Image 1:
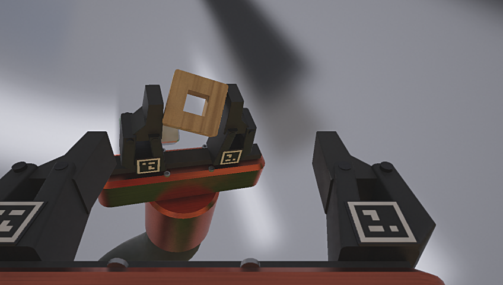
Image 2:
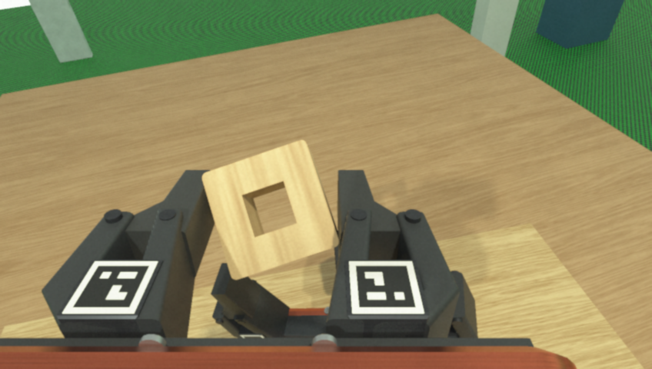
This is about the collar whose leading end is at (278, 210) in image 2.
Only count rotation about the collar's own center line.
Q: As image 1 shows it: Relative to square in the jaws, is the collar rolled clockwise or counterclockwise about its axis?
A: clockwise
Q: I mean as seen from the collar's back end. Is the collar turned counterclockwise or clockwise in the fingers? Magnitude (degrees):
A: 18 deg counterclockwise
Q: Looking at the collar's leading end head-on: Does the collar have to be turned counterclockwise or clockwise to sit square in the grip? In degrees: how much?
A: 18 deg counterclockwise
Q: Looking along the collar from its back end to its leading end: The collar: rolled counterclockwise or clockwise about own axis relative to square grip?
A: counterclockwise
